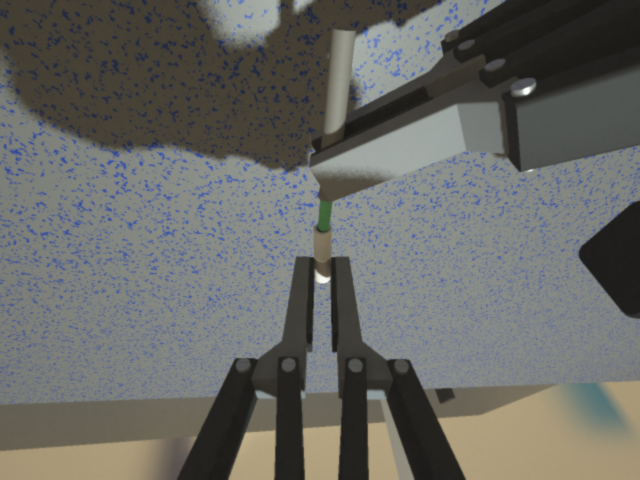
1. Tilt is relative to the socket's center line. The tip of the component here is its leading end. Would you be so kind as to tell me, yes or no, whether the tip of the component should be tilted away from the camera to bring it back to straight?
Yes
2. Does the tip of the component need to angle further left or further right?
Further right
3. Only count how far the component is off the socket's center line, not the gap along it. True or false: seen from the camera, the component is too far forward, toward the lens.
True
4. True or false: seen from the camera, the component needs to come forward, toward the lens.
False
